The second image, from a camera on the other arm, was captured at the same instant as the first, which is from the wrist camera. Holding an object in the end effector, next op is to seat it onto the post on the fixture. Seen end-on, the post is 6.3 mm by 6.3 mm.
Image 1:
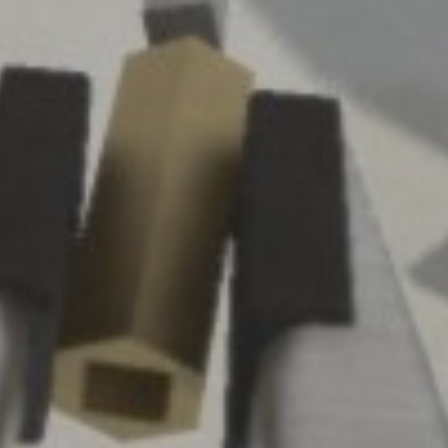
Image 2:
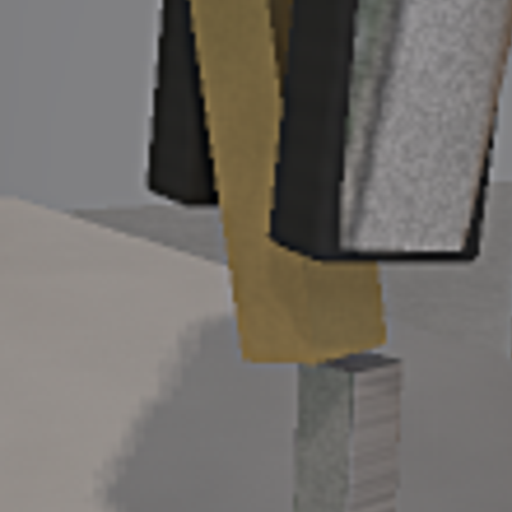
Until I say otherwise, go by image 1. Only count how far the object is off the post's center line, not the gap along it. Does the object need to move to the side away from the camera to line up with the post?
No
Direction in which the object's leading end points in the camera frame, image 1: [0.16, -0.61, 0.78]
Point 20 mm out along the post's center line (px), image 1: [163, 170]
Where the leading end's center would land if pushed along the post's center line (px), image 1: [189, 76]

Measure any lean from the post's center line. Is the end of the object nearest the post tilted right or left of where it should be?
right

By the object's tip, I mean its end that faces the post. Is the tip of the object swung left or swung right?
It's swung right.

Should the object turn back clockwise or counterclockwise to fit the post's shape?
counterclockwise

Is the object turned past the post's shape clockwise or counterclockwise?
clockwise
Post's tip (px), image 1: [182, 36]
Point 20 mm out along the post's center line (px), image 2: [361, 119]
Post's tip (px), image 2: [351, 359]

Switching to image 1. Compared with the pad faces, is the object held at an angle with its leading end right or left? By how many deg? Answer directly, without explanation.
4 degrees right
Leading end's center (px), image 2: [315, 342]
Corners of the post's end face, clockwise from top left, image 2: [296, 358], [349, 346], [405, 361], [353, 373]
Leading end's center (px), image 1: [187, 89]
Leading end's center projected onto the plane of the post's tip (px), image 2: [314, 367]
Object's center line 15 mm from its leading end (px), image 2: [291, 160]
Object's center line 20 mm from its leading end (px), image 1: [153, 255]

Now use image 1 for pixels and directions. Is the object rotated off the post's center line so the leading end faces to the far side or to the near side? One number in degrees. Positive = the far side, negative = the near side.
-9

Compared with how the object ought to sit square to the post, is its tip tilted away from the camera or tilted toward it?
Toward it
